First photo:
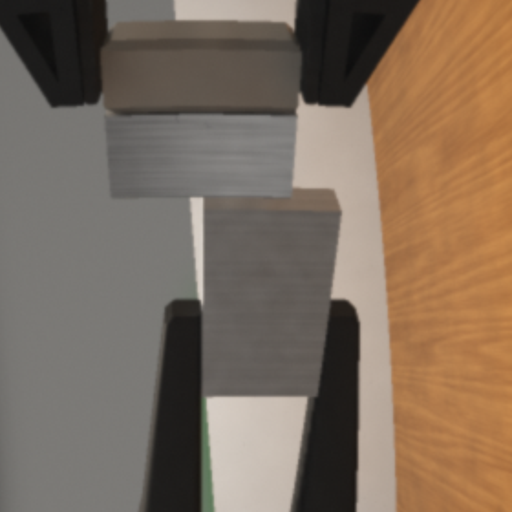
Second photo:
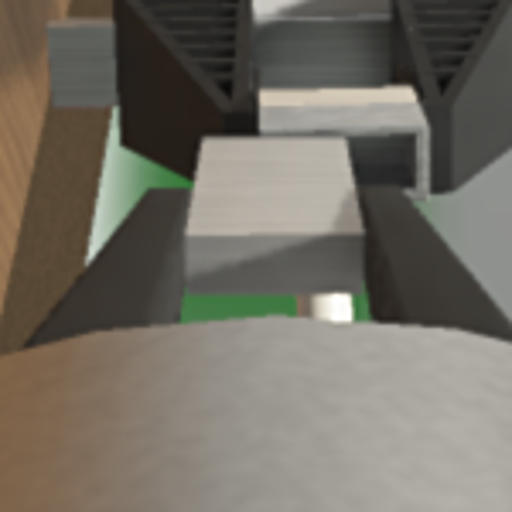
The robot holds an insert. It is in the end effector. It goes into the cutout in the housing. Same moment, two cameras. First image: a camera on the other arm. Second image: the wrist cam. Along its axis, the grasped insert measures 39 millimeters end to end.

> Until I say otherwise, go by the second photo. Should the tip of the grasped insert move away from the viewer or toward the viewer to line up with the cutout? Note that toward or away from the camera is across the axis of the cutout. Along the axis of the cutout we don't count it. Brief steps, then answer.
The second photo: tip at (274, 162), cutout at (344, 165)
The first photo: tip at (270, 198), cutout at (201, 179)
Let g be the gap along the axis, d the offset away from the second photo's camera, and s the offset to the right in the second photo
s ≈ -10.6 mm
In the second photo it looks -2.3 mm out along the axis: 0.32 g + 0.94 d + 0.08 s = -2.3
In the first photo it looks 2.8 mm out along the axis: 0.9 g + 0.44 d - 0.03 s = 2.8
Solving: g = 4.2 mm, d = -3.0 mm
Final answer: away
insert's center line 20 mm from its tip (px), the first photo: (264, 300)
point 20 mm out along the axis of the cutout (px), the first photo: (201, 287)
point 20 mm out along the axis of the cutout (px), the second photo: (352, 211)
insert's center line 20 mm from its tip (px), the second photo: (274, 209)
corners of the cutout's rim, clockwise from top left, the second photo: (270, 140), (416, 136), (416, 191), (272, 194)
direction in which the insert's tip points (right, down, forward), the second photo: [0.00, -0.16, 0.99]
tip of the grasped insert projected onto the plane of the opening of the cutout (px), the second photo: (274, 154)
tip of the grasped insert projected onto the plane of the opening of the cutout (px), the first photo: (271, 174)
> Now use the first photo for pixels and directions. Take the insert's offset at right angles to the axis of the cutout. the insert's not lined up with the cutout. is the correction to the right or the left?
to the left
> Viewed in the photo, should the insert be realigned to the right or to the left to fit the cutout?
Left
